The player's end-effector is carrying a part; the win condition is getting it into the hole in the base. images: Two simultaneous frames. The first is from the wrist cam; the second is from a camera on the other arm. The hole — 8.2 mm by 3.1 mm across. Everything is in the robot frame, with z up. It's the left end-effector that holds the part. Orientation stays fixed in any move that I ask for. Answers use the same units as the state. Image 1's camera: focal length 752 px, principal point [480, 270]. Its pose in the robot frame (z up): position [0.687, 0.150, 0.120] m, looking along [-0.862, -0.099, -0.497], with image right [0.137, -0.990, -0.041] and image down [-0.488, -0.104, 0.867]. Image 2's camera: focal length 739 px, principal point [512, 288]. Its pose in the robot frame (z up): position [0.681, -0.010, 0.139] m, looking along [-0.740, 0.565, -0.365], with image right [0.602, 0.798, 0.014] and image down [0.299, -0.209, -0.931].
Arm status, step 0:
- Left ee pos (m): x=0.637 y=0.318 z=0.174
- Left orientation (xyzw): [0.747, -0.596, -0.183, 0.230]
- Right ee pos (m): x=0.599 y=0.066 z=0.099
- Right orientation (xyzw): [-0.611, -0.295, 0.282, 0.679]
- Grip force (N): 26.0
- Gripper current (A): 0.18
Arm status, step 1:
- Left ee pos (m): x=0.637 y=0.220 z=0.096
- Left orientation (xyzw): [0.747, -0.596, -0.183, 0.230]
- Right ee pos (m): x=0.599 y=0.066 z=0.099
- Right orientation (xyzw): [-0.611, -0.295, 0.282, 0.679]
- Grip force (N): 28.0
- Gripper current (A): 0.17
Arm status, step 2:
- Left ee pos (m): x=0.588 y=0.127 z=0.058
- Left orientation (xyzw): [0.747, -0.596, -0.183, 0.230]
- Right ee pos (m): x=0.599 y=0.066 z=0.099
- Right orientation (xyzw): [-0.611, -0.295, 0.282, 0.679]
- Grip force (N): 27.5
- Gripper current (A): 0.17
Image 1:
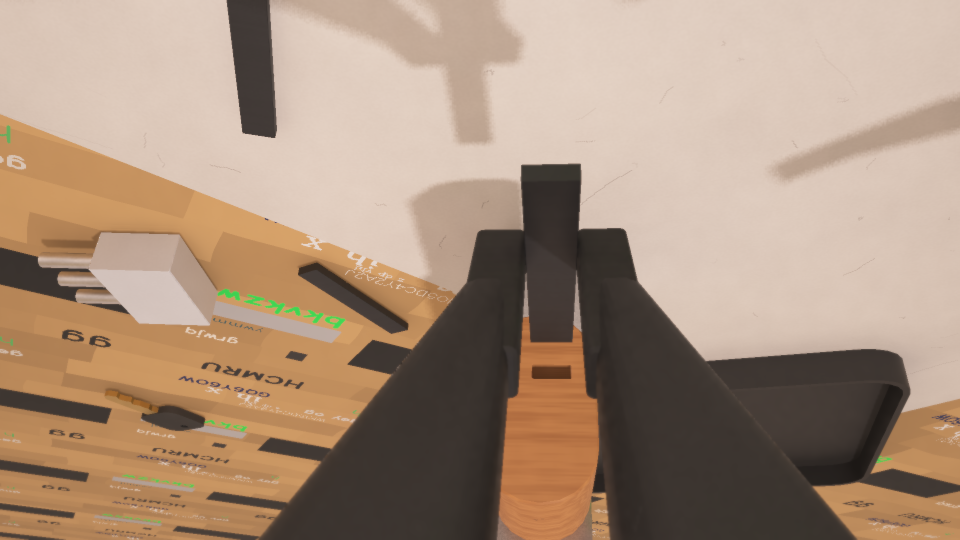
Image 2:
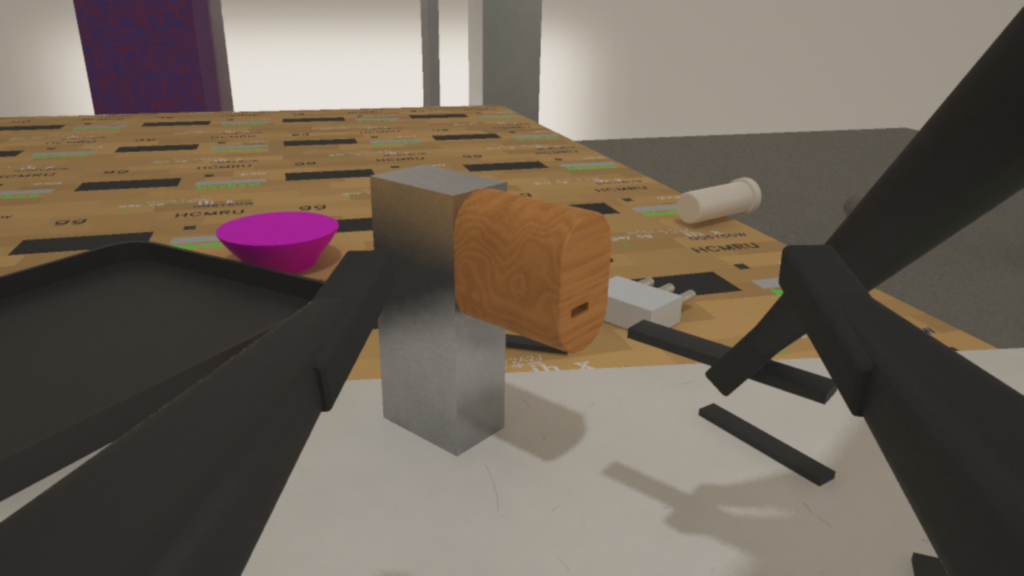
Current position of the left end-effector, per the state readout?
x=0.588 y=0.127 z=0.058
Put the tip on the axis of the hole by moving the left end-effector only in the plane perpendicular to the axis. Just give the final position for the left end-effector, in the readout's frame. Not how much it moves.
x=0.588 y=0.127 z=0.058
